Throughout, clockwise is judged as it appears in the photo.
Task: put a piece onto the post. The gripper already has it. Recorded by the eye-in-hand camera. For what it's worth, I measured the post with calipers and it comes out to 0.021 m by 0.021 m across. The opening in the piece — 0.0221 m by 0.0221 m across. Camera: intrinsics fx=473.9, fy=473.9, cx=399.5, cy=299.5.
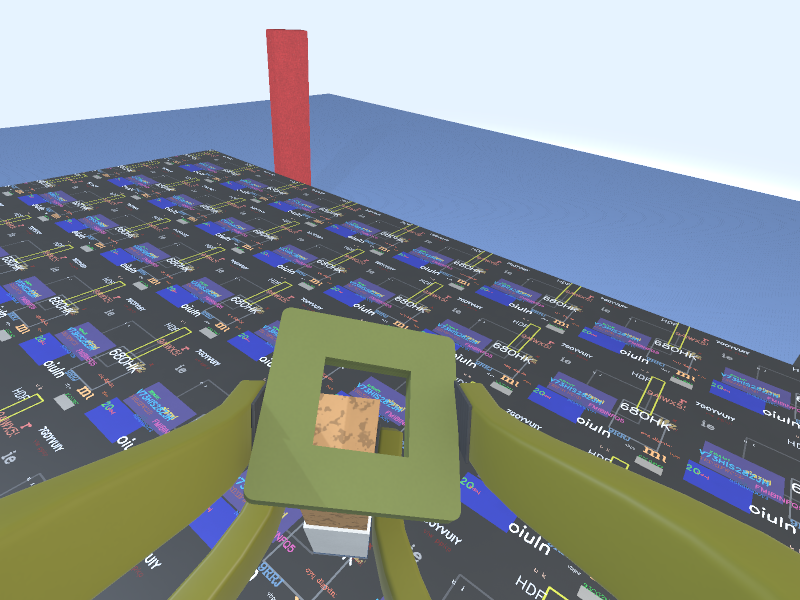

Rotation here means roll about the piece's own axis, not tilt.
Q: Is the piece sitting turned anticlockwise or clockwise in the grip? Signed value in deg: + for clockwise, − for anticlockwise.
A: 3
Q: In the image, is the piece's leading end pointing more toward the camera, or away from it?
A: Away
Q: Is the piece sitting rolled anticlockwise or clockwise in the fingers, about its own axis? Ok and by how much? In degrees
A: 3° clockwise
